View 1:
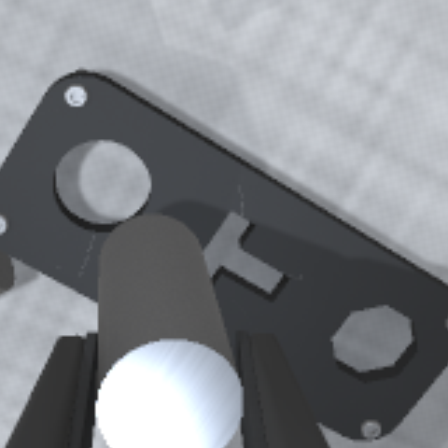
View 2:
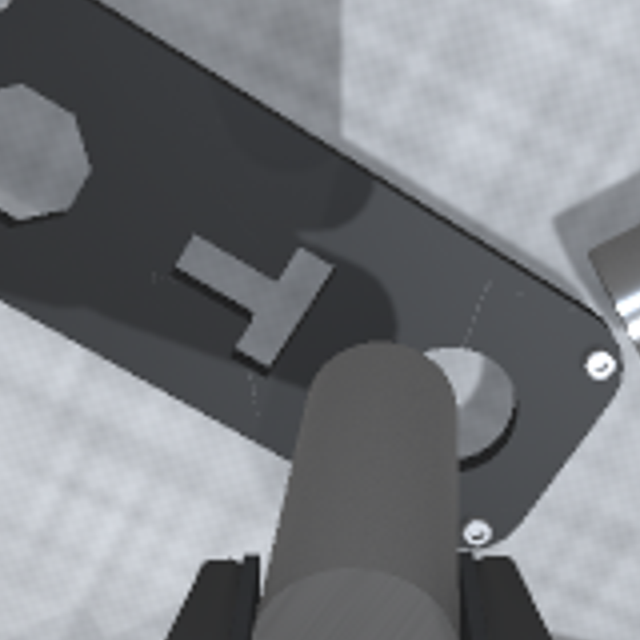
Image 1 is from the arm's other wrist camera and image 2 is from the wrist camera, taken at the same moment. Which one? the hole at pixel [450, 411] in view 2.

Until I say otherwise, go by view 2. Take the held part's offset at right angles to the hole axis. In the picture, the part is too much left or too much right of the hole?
Too much left
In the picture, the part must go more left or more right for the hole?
More right
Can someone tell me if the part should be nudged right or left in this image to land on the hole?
It should be nudged right.
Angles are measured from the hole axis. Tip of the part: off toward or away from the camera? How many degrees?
Toward, 2.9°
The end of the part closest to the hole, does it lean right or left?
It leans right.
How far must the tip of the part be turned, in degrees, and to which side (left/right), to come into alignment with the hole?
4.1 degrees, left
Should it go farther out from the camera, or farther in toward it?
Farther out from the camera, 10 mm.
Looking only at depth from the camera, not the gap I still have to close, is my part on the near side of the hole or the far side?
It's on the near side.
